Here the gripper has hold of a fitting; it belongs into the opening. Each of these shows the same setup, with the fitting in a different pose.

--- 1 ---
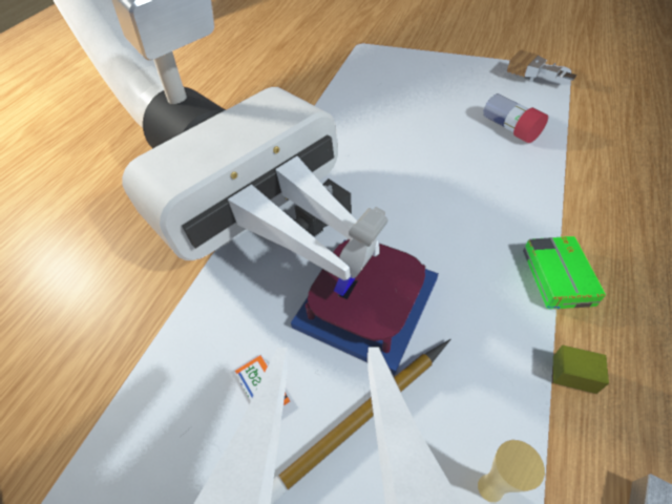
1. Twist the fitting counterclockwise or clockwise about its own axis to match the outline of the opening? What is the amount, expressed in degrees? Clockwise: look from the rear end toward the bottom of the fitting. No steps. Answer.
2° counterclockwise

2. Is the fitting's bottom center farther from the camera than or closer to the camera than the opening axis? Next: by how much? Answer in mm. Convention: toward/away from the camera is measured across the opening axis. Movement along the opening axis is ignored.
6.2 mm closer

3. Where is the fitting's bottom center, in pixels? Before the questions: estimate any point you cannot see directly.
[343, 286]

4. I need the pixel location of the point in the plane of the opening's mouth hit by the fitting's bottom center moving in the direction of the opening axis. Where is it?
[344, 296]

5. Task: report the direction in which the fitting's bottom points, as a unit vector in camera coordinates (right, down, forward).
[-0.23, 0.67, 0.71]

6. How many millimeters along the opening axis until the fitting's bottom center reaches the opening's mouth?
11.9 mm

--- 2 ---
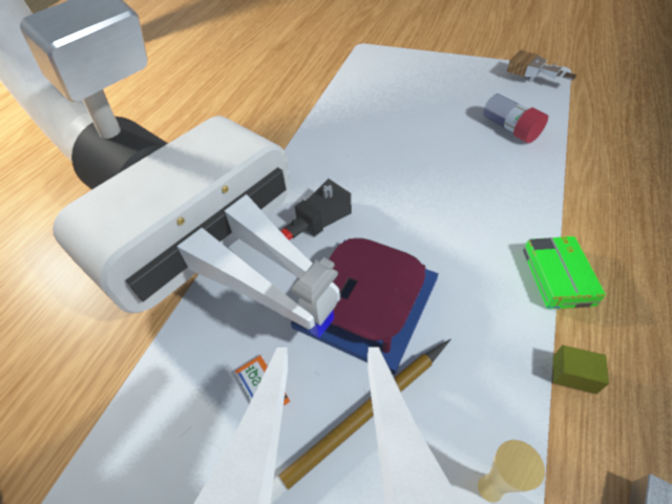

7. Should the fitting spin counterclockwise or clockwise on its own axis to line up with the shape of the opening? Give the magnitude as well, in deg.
8° counterclockwise

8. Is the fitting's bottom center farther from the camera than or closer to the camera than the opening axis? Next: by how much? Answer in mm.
26.7 mm closer

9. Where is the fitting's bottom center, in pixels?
[322, 325]

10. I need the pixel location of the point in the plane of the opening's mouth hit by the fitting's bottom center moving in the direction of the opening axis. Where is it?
[323, 327]

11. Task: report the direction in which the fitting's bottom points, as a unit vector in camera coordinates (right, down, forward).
[0.07, 0.57, 0.82]

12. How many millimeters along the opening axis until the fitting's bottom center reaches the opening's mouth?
2.4 mm

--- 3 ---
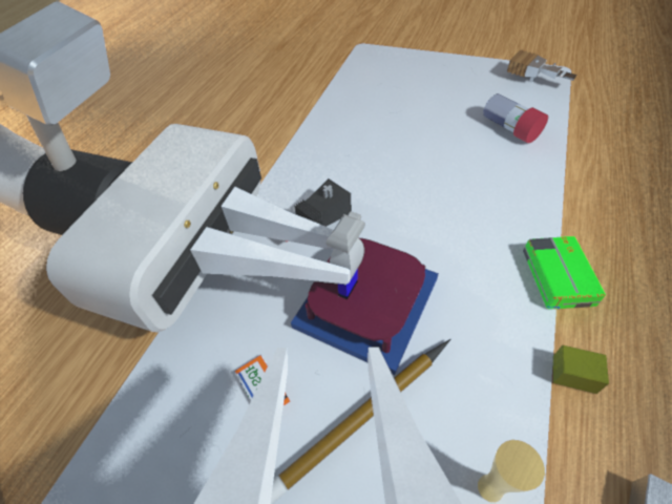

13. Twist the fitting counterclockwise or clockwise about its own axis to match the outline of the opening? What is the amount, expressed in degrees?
0°

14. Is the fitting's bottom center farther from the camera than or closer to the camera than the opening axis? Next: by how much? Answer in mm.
0.1 mm closer

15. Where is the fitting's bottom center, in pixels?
[348, 286]

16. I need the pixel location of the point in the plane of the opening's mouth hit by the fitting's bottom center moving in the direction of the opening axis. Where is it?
[348, 288]

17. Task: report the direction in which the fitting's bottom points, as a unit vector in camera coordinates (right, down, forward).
[0.06, 0.62, 0.78]

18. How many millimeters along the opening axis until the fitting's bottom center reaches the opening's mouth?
2.5 mm

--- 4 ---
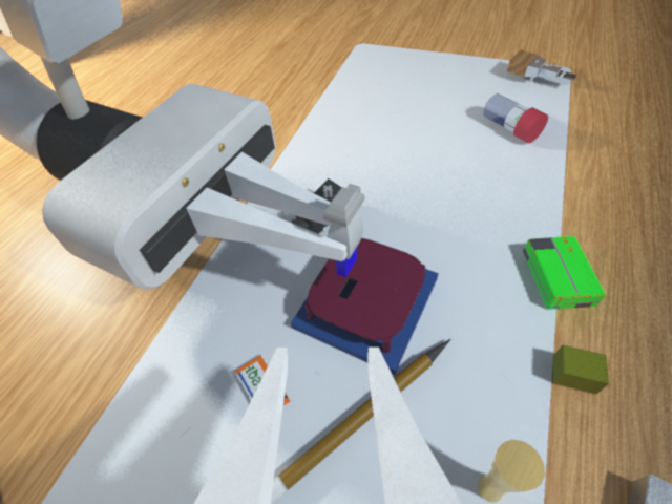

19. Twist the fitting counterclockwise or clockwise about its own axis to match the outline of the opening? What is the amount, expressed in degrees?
0°

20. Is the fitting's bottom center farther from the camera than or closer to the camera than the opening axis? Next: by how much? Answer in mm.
0.0 mm

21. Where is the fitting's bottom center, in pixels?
[347, 267]

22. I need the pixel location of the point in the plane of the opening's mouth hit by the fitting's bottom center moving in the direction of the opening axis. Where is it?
[348, 288]

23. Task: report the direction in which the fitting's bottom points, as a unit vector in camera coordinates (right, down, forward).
[0.06, 0.63, 0.78]

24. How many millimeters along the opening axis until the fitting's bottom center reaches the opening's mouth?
22.9 mm

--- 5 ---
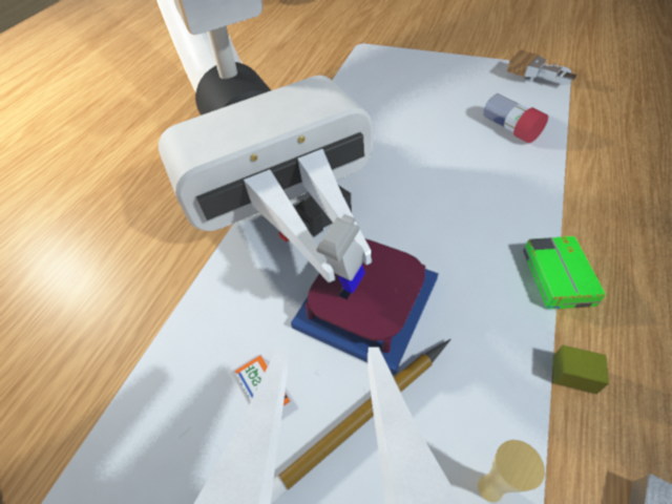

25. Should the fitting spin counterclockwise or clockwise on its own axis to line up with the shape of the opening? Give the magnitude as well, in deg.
5° counterclockwise

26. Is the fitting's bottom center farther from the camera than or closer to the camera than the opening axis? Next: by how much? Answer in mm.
3.7 mm closer

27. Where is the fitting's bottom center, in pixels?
[354, 281]

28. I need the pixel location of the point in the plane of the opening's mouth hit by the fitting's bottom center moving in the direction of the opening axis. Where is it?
[355, 292]

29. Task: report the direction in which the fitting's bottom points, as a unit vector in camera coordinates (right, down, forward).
[0.22, 0.49, 0.85]

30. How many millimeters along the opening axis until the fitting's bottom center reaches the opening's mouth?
12.6 mm

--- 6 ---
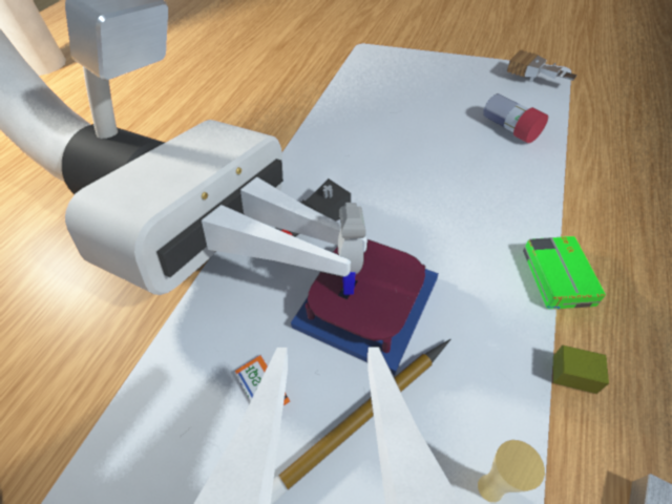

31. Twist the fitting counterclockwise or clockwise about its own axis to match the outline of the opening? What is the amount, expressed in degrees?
30° clockwise

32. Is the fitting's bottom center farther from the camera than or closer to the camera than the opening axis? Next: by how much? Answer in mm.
0.0 mm

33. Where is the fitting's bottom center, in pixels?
[347, 286]

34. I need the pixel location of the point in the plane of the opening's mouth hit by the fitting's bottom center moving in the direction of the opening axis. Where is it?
[348, 288]

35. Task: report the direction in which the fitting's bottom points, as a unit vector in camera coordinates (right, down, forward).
[-0.02, 0.75, 0.66]

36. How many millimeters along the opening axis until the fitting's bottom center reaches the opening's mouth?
2.5 mm

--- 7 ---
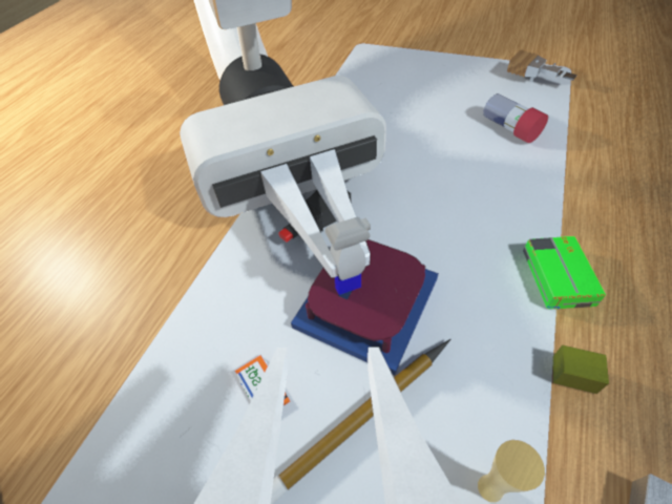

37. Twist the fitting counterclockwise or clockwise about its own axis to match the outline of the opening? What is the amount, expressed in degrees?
40° counterclockwise

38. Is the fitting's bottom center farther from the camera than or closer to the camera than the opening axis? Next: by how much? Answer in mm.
0.1 mm farther

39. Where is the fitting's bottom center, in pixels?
[348, 287]

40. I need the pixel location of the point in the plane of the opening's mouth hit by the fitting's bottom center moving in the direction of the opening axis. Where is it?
[348, 288]

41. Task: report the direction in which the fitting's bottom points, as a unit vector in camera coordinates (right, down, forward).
[0.05, 0.65, 0.76]

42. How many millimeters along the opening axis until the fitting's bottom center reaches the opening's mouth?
0.4 mm

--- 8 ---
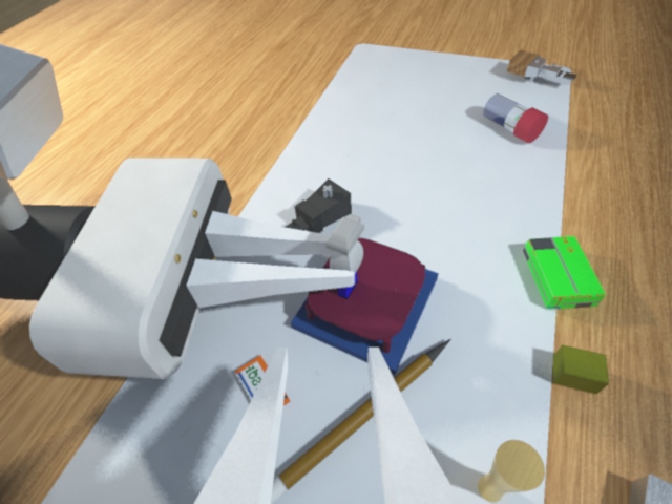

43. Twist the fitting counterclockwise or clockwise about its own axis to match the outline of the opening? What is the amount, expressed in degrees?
0°

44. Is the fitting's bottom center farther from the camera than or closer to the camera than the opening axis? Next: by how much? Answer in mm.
0.0 mm

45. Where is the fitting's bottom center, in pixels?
[347, 288]

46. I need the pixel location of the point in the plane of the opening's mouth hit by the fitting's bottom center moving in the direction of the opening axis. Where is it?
[347, 288]

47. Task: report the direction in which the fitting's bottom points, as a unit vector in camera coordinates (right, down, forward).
[0.06, 0.63, 0.78]

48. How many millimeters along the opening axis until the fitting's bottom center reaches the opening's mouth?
0.1 mm
